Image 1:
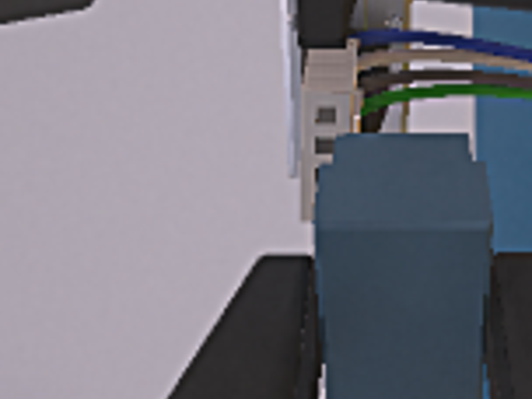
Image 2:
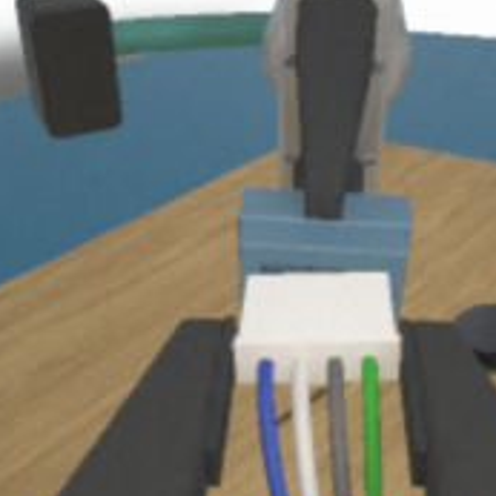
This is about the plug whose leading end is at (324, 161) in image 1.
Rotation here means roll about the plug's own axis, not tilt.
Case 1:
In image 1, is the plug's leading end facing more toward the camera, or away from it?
Toward
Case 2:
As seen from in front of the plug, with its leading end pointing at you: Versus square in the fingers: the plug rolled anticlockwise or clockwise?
Clockwise
